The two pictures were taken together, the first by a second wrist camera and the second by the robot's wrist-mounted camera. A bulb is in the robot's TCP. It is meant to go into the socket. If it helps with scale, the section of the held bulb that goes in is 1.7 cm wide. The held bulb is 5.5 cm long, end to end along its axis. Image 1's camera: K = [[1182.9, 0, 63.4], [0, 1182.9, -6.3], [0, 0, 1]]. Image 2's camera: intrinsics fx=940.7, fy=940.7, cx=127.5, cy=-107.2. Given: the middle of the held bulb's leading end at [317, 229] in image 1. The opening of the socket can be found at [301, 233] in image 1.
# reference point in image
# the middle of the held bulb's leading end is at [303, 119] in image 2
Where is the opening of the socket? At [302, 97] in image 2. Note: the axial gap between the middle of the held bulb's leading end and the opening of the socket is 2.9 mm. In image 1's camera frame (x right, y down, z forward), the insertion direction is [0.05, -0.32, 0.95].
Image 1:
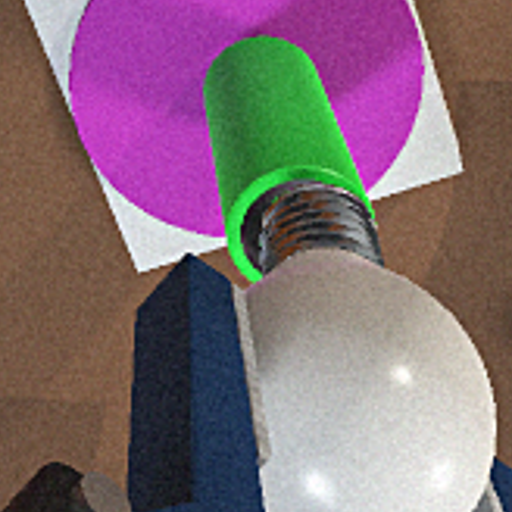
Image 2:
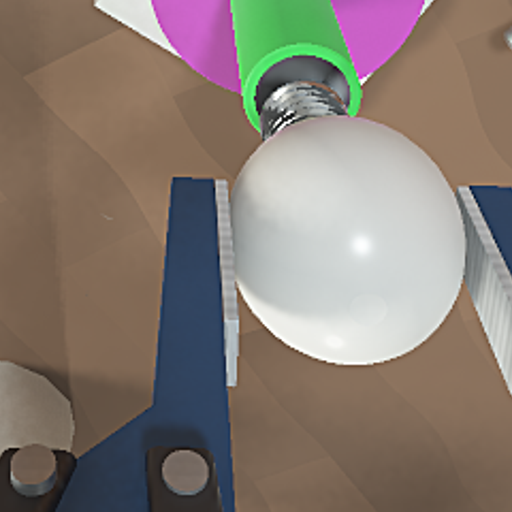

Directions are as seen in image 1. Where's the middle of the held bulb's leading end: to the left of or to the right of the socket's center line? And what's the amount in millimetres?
2.5 mm right

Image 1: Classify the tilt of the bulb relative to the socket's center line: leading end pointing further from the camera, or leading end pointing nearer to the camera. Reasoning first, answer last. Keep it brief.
If it were straight, the bulb would be seen about 31° from end-on
It's seen about 34° from end-on
Its rear end leans 34 - 31 = 3° further from the camera, so its leading end points nearer to the camera
=> nearer

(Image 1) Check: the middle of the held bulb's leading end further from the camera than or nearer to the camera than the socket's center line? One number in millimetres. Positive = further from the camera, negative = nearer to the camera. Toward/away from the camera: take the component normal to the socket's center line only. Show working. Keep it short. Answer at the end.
Image 1: leading end at [317, 229], socket at [301, 233]
Image 2: leading end at [303, 119], socket at [302, 97]
Let g be the gap along the axis, d the offset away from image 1's camera, and s the offset to the right in image 1
s ≈ 2.5 mm
In image 1 it looks -0.1 mm out along the axis: 0.51 g + 0.86 d - 0.01 s = -0.1
In image 2 it looks 4.0 mm out along the axis: 0.52 g - 0.67 d + 0.53 s = 4.0
Solving: g = 2.9 mm, d = -1.8 mm
=> -1.8

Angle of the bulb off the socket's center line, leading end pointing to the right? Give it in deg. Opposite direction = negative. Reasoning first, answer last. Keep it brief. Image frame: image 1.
Leading end at [317, 229]
50 mm back along its center line: [349, 490]
If it were straight, that would be at [389, 466]
The difference has a component of 45.5 px to the left
At about 9.4 px/mm, that's 45.5 / 9.4 = 4.8 mm
Its rear end leans asin(4.8 / 50) = 6° that way, so its leading end points to the right
=> 6

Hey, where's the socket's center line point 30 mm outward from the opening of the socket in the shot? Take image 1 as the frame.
[334, 355]

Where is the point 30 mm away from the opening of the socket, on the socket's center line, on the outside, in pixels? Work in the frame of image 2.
[326, 196]

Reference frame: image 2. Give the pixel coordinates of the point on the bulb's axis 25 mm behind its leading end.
[327, 189]

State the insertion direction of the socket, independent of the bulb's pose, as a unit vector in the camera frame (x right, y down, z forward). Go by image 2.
[0.05, -0.32, 0.95]

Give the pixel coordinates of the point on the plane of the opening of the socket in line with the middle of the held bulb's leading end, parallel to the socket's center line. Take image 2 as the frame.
[301, 111]

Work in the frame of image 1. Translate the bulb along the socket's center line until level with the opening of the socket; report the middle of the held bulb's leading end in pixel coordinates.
[314, 219]

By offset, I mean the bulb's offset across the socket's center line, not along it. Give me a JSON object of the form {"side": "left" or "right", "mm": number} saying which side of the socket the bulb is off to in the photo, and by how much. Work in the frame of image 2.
{"side": "left", "mm": 0.8}

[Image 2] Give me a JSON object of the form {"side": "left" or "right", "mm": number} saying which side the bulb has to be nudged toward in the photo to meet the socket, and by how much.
{"side": "right", "mm": 0.8}
